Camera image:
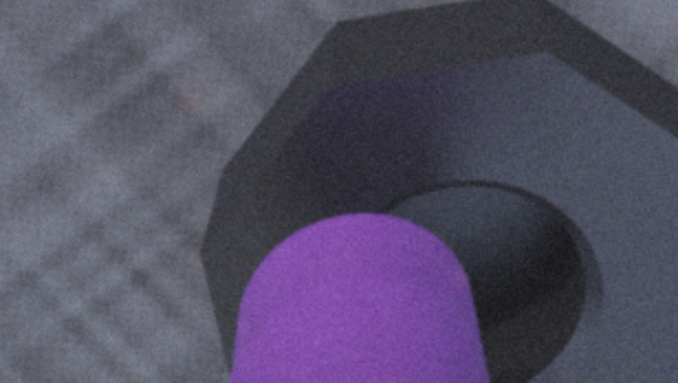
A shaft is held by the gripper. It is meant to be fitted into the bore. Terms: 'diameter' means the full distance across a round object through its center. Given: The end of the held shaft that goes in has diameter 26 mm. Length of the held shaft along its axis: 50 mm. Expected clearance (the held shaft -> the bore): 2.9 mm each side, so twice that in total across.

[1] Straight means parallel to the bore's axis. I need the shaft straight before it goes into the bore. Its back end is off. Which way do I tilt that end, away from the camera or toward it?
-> Away from the camera.

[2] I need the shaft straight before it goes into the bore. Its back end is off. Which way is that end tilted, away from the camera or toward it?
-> Toward the camera.

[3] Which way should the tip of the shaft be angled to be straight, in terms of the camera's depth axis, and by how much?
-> Toward the camera, 4°

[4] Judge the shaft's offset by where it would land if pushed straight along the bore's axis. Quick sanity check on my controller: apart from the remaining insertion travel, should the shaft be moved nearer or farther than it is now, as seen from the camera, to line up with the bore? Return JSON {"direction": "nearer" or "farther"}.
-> {"direction": "farther"}

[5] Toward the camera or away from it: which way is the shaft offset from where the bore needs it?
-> Toward

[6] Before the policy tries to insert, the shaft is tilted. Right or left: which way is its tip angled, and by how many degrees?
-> Left, 4 degrees

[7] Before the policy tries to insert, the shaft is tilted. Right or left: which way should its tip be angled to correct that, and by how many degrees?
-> Right, 4 degrees

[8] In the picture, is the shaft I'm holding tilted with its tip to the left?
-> Yes

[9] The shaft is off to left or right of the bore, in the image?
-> Left
